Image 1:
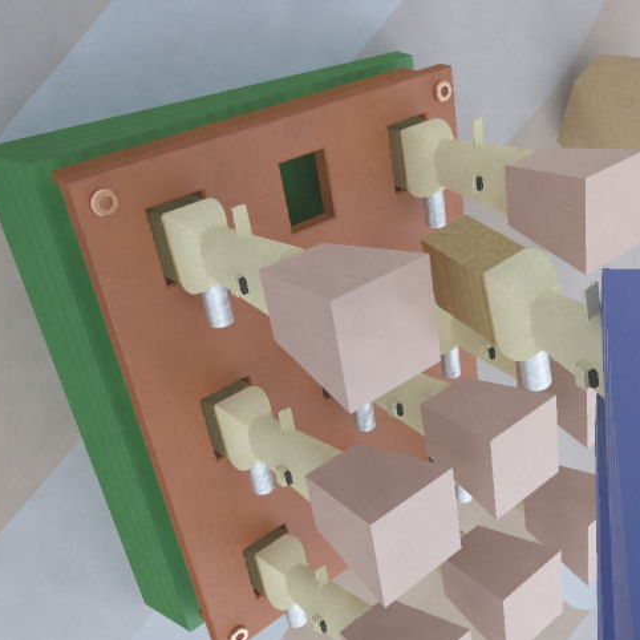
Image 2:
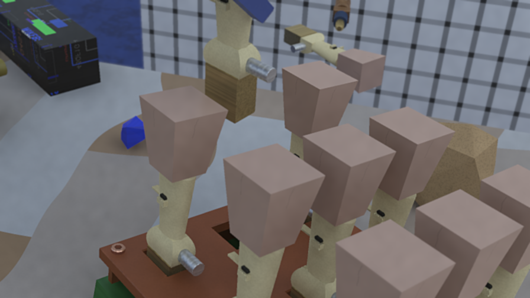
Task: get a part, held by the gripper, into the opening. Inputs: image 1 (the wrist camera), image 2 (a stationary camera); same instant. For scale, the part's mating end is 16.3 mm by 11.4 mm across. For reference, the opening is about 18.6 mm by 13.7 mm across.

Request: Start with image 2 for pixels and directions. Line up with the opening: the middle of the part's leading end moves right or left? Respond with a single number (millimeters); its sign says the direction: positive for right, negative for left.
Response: 9.5

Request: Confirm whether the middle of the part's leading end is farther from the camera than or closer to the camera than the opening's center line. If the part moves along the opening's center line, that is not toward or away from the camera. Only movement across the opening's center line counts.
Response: Closer

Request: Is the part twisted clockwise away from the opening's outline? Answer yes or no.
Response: No

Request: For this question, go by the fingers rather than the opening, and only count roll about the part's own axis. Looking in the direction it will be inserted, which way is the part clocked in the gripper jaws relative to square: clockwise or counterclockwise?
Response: Counterclockwise

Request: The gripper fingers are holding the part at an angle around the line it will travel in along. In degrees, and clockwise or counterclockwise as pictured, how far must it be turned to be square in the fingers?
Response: 16 degrees, clockwise

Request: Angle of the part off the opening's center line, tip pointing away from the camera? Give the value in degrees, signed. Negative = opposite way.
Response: 8

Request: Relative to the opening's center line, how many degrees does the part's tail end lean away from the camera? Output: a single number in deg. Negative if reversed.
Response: -8

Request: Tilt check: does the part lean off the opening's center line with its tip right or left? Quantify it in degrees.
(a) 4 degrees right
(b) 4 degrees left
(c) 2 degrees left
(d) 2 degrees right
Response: a

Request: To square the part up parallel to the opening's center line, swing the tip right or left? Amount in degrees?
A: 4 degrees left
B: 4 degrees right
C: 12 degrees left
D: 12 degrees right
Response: A
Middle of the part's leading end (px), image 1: (449, 259)
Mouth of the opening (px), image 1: (309, 191)
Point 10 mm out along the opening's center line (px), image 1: (334, 200)
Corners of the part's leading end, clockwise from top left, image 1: (420, 239), (463, 215), (475, 277), (435, 301)
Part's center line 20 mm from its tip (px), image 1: (511, 297)
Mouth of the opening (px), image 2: (236, 232)
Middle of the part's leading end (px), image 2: (229, 110)
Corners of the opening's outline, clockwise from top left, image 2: (211, 226), (235, 217), (261, 239), (236, 248)
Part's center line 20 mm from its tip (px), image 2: (231, 65)
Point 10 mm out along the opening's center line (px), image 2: (238, 214)
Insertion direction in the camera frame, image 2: [-0.14, 0.87, 0.47]
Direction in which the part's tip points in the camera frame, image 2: [-0.07, 0.80, 0.60]
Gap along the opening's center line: 61.1 mm
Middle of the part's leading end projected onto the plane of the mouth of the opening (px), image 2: (213, 236)
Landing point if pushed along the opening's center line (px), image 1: (273, 193)
